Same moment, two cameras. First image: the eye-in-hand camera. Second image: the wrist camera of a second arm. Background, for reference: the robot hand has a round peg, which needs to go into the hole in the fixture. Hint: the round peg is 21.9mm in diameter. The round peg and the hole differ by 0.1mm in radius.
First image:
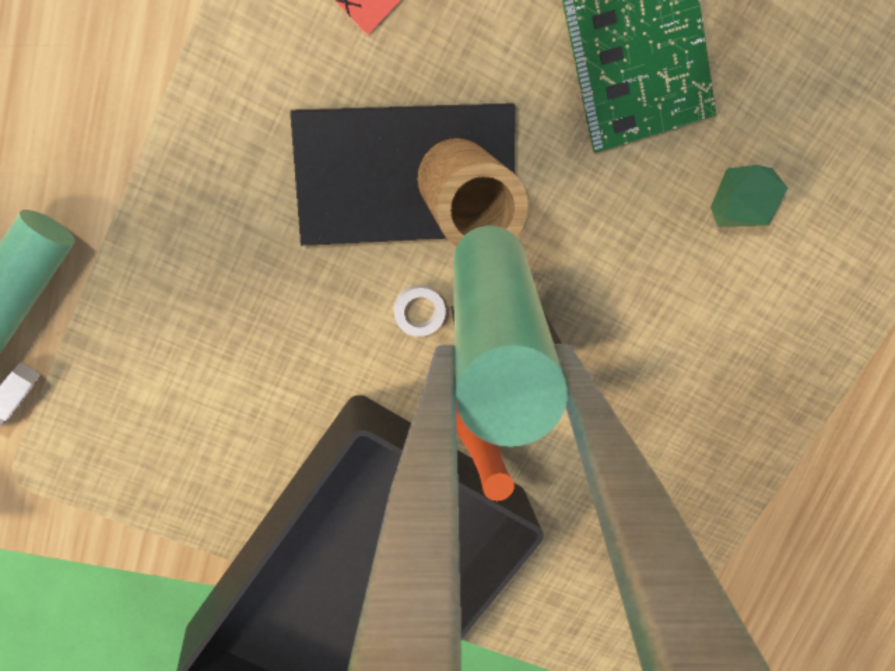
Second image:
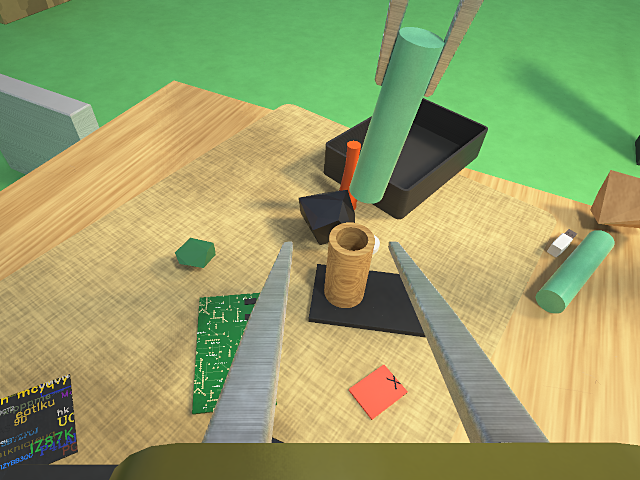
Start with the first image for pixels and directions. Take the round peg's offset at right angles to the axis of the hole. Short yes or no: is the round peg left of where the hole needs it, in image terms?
Yes
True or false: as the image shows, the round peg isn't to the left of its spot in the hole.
False
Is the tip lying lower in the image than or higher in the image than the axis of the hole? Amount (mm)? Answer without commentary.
Lower, 8.2 mm
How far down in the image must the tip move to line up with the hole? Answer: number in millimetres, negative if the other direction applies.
-8.2
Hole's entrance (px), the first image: (482, 209)
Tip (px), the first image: (489, 261)
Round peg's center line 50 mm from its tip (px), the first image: (498, 316)
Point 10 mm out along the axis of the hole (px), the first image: (488, 215)
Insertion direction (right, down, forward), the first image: [-0.14, -0.35, 0.93]
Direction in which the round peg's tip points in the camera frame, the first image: [0.00, -0.36, 0.93]
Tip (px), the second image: (366, 191)
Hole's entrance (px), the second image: (352, 238)
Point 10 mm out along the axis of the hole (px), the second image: (353, 228)
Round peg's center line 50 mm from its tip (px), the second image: (390, 123)
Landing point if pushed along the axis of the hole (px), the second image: (359, 231)
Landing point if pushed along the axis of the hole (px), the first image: (469, 233)
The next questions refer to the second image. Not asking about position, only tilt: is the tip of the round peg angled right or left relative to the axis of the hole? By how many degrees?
Left, 8 degrees
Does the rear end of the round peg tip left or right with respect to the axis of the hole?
Right
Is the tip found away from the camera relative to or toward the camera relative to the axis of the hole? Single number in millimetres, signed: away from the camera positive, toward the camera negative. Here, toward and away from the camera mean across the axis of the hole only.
8.4
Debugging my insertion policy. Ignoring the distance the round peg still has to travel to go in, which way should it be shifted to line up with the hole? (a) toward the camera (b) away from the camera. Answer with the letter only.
a
